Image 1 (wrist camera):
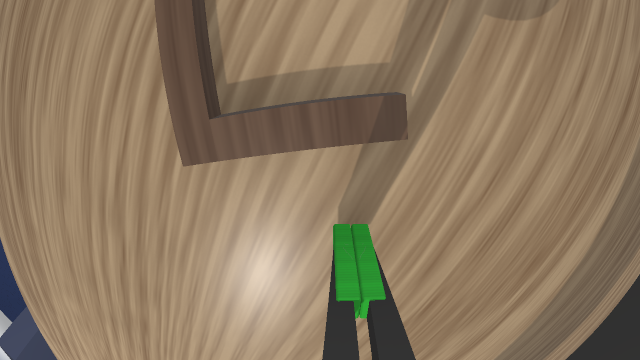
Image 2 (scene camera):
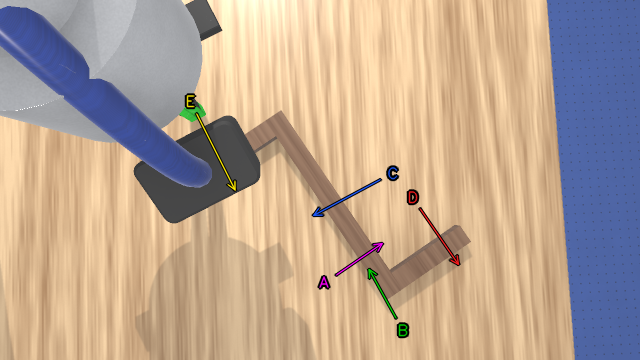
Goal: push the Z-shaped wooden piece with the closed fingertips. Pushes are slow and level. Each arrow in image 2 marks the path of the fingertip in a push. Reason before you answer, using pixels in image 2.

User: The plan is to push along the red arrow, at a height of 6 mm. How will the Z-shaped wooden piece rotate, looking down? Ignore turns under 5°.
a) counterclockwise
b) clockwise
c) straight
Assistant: Center of mass: (332, 203)
Path: (420, 208) to (458, 264)
Looking along the push, its line passes 53 mm left of the center of mass.
Pushing on the left turns it clockwise.
Answer: b
